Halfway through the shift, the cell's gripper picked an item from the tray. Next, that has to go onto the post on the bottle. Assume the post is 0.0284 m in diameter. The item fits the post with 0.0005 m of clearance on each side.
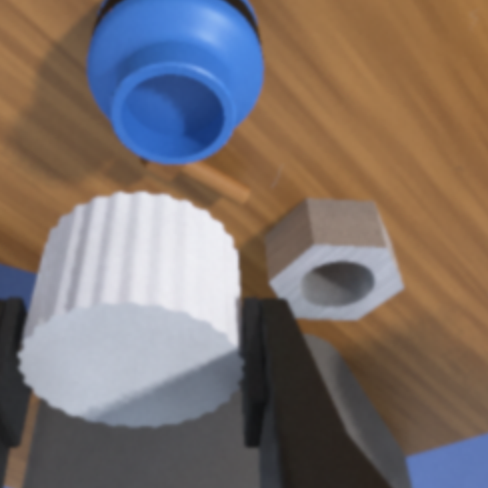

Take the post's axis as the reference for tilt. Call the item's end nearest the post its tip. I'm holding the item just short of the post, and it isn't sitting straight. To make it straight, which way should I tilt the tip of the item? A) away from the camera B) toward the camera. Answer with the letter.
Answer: B
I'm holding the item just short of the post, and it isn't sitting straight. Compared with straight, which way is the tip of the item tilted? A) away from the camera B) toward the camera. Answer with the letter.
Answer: A
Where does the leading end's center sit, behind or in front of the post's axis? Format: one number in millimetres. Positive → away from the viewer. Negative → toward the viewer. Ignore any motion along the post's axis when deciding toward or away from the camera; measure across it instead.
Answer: 0
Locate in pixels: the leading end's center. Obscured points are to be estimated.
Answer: [142, 263]
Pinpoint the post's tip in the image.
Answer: [172, 118]
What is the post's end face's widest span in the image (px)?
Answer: 121 px
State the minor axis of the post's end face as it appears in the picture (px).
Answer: 97 px
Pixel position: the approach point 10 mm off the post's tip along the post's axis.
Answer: [171, 147]
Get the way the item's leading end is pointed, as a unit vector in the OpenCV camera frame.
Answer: [0.00, -0.68, 0.74]
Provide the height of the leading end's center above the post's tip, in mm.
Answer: 42 mm
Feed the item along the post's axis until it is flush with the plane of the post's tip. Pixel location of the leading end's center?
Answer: [155, 118]
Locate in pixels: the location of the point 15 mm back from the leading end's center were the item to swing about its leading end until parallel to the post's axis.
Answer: [135, 336]
